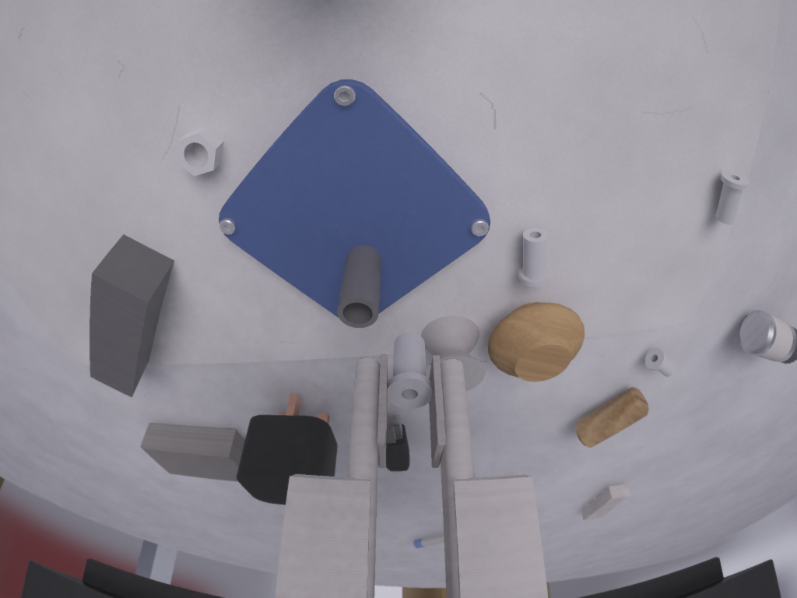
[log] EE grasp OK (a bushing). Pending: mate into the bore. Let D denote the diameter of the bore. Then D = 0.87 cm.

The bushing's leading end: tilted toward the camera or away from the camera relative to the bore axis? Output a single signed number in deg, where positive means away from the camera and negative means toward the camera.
6.1

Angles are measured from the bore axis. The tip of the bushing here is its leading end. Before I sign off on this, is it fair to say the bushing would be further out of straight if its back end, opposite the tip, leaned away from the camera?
No

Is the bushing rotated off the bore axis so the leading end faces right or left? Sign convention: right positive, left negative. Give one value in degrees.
0.9
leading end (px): (409, 344)
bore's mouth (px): (357, 313)
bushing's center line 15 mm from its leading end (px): (409, 385)
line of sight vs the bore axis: 44.4°
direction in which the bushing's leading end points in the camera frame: [0.02, -0.59, 0.81]
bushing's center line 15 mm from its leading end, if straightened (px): (410, 389)
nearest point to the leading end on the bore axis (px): (354, 341)
